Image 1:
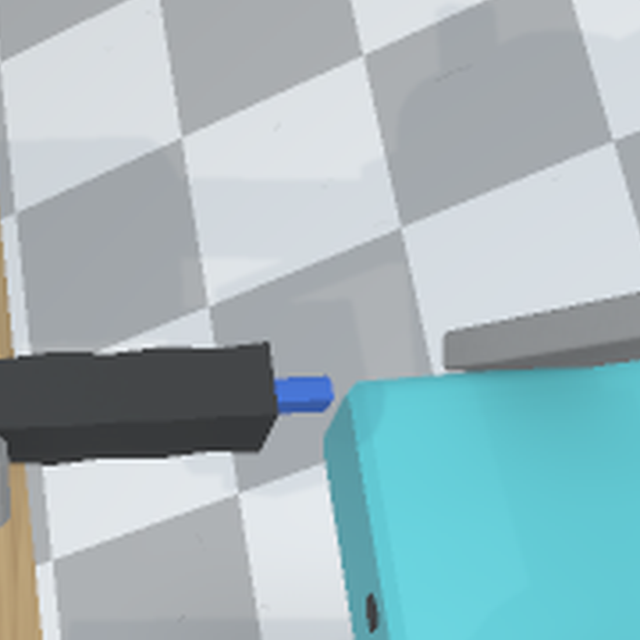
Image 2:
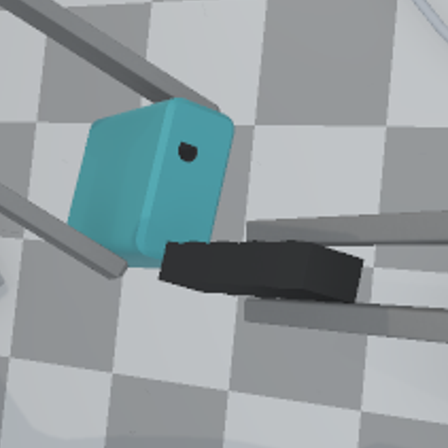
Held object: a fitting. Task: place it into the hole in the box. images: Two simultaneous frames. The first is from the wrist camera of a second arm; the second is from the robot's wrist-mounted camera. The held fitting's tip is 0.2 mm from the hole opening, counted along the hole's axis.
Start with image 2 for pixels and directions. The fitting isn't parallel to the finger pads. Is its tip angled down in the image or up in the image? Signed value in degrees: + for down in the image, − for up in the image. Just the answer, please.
-0.5
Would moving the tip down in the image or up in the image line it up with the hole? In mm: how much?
up, 20.5 mm
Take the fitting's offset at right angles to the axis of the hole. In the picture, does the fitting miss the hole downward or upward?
It misses downward in the picture.
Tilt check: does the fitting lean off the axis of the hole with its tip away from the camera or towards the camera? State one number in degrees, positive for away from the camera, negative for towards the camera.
2.3
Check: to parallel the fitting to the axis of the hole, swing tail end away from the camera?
yes
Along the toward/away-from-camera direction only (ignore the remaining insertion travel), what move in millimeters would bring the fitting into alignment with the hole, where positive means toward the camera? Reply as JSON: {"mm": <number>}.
{"mm": -5.6}
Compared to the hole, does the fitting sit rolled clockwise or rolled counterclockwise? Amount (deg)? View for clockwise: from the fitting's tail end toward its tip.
Hard to tell from this view: probably between 8.0° clockwise and 23.0° counterclockwise. A closer look or another angle would help.
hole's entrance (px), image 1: [372, 616]
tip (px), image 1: [328, 395]
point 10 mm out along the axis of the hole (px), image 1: [258, 628]
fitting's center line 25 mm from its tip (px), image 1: [52, 409]
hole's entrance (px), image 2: [187, 151]
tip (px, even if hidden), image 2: [170, 266]
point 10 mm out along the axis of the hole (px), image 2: [217, 145]
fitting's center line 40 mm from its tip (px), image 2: [299, 272]
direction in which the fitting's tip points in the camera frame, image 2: [-0.43, 0.02, 0.90]
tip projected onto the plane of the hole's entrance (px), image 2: [170, 266]
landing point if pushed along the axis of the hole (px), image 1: [331, 395]
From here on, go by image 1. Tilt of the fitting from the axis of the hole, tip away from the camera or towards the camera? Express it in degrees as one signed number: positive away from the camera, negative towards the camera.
1.7
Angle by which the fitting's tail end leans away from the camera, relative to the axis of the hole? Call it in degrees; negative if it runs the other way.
-1.7
